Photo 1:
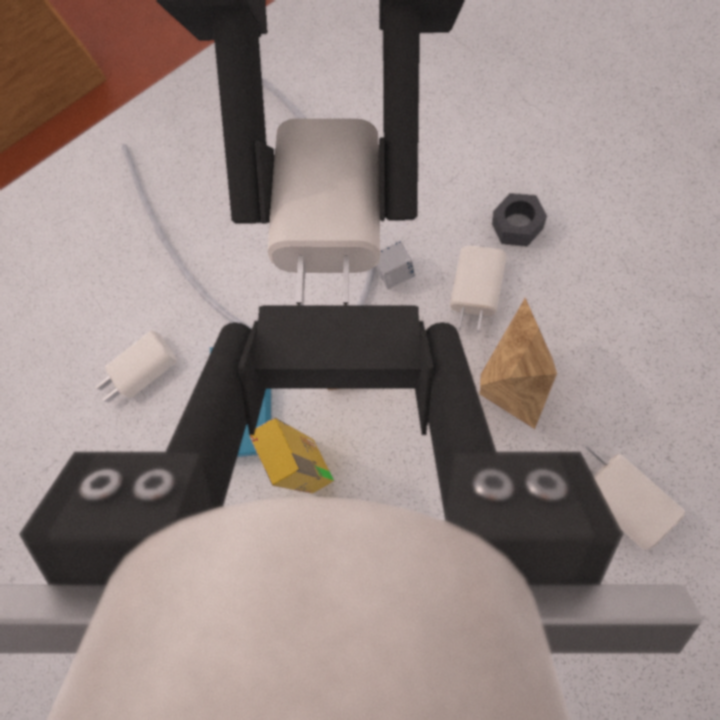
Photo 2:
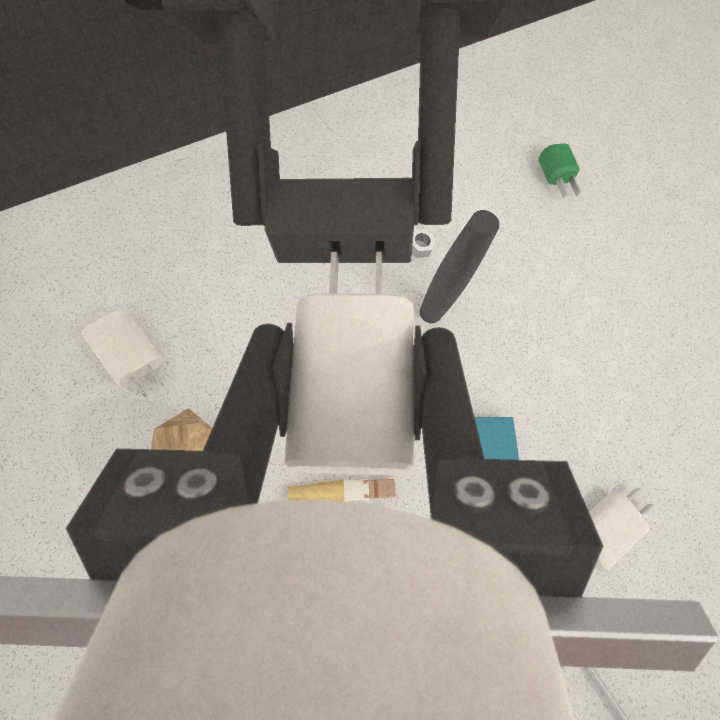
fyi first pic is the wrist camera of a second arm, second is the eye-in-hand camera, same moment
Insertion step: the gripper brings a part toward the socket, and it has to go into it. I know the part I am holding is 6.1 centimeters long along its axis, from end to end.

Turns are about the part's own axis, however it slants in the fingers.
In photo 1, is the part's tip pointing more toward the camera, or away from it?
Toward
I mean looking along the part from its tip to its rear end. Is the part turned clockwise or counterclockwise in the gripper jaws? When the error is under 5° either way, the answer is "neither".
neither
